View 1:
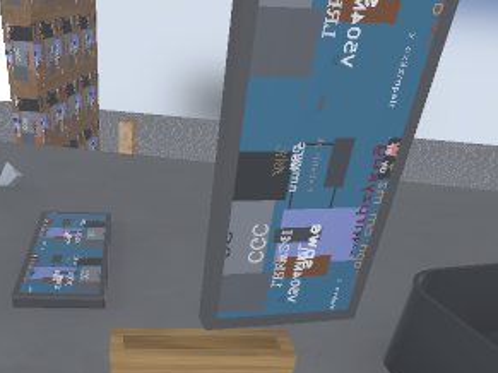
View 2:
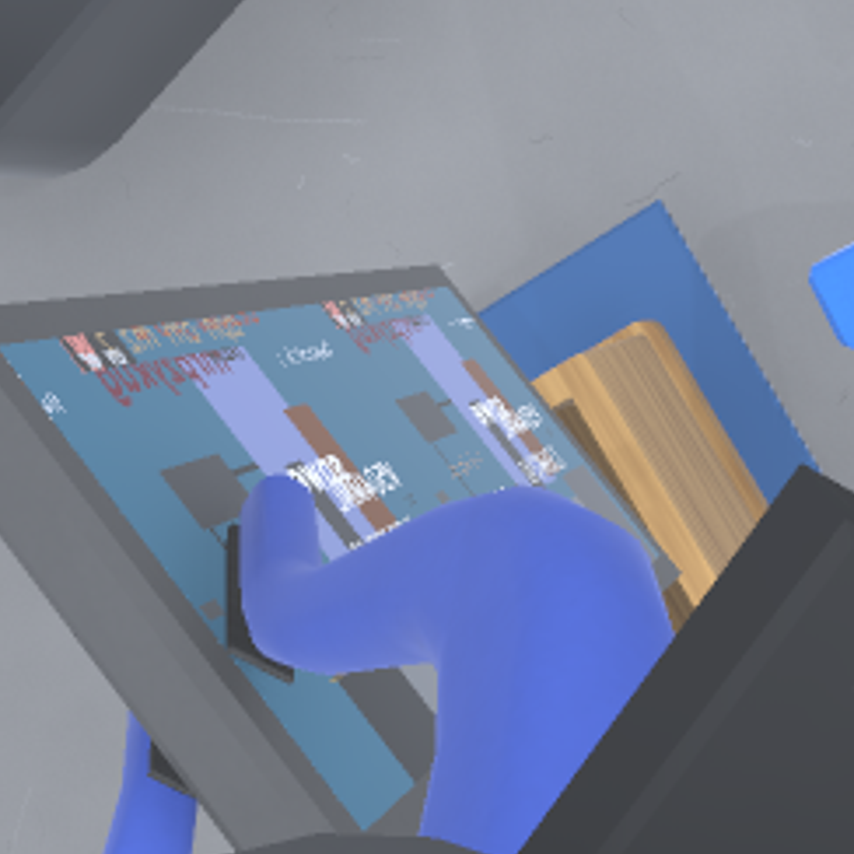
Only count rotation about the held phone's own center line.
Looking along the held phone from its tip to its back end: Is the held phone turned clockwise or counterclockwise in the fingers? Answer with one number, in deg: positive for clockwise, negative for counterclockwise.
-18
